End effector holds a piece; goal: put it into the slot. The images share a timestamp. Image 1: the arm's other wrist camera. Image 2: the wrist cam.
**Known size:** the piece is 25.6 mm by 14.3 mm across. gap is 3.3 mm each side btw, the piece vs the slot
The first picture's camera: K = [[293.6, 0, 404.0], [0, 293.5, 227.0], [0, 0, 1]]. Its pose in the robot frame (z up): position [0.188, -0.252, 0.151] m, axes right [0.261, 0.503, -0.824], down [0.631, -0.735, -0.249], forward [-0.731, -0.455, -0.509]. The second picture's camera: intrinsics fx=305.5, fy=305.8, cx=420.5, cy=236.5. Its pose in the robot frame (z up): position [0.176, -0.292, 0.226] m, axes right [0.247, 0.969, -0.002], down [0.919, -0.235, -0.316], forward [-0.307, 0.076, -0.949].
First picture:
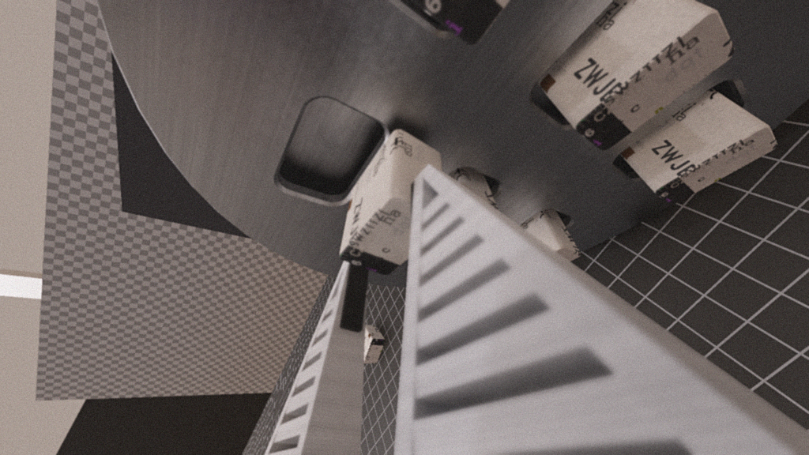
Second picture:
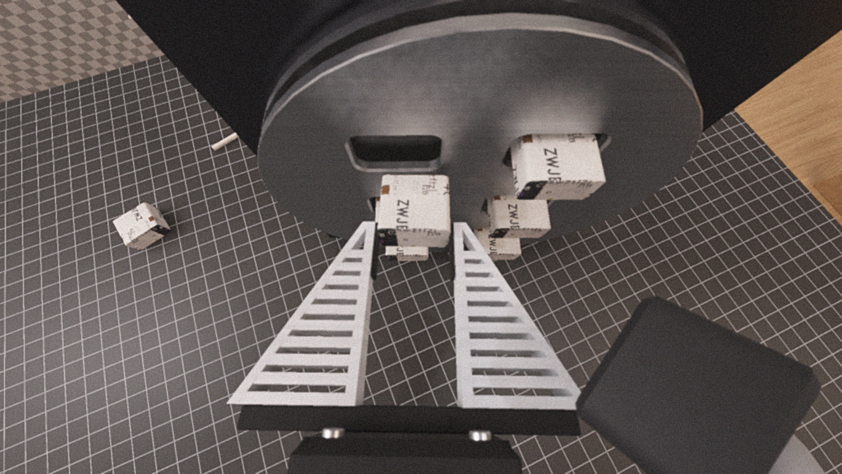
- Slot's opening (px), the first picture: [329, 161]
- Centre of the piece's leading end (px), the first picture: [393, 174]
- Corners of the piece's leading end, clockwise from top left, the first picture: [396, 125], [443, 154], [391, 211], [350, 192]
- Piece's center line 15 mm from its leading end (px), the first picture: [391, 213]
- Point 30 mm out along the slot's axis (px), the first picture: [327, 254]
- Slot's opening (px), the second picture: [396, 155]
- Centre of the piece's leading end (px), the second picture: [415, 186]
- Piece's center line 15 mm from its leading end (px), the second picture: [414, 218]
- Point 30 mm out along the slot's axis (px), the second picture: [395, 234]
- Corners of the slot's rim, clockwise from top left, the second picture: [344, 137], [443, 136], [439, 170], [357, 171]
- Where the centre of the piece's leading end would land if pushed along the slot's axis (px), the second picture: [415, 177]
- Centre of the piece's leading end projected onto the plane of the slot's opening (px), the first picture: [392, 165]
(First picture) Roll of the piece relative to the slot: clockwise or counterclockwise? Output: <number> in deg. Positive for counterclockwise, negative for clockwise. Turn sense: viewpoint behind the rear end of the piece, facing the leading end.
0
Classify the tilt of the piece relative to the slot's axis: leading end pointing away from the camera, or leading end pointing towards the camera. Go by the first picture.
Away
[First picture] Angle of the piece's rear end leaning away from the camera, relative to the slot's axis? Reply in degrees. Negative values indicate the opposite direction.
-4
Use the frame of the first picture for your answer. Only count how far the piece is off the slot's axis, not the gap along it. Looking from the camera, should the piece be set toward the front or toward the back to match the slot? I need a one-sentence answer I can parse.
It should be set toward the front.
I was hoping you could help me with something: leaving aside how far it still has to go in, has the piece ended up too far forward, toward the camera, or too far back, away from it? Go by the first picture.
back
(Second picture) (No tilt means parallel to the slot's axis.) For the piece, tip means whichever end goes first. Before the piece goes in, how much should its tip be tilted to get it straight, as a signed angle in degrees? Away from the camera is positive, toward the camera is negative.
-9°
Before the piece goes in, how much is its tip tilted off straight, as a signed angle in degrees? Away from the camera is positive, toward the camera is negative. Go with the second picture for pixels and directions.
+9°
